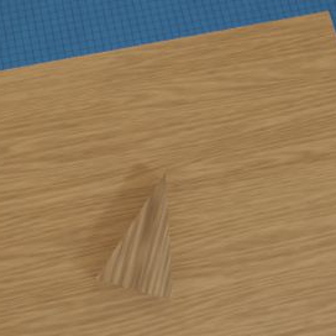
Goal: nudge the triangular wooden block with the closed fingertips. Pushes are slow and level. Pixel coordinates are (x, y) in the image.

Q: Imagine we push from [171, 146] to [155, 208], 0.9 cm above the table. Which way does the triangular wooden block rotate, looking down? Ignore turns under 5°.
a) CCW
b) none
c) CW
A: b
